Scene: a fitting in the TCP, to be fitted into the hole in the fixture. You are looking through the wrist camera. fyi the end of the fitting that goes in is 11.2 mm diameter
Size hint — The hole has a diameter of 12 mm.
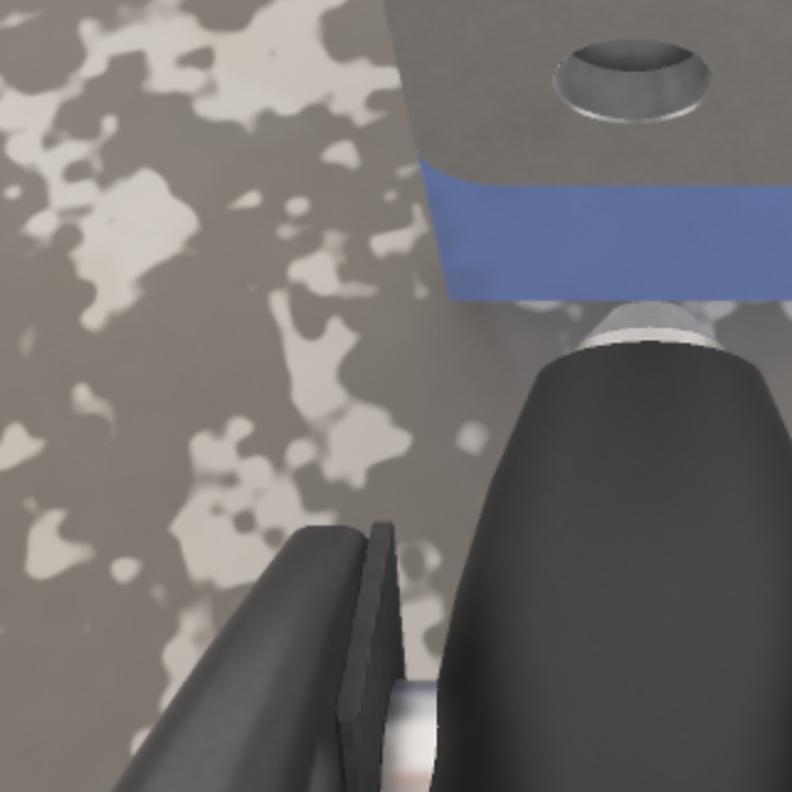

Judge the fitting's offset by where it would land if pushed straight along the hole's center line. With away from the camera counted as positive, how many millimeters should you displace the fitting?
-1.0 mm
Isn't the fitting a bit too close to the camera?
No
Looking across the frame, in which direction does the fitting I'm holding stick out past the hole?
To the right.
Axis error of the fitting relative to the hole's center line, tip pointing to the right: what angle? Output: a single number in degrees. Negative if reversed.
0.0
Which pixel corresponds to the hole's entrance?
(633, 82)
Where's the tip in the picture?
(649, 318)
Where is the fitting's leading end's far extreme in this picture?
(649, 334)
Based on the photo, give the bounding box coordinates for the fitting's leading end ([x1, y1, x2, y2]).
[608, 301, 690, 334]
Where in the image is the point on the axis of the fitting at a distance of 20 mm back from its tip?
(650, 592)
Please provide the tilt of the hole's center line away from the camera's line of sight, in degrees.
58.4
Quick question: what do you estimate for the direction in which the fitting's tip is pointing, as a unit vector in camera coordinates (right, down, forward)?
[0.00, -0.87, 0.50]
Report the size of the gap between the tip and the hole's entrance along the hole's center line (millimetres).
19.4
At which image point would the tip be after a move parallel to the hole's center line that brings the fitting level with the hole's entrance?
(648, 89)
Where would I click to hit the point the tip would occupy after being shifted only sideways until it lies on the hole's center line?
(632, 312)
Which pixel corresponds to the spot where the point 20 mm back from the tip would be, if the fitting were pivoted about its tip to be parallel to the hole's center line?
(650, 592)
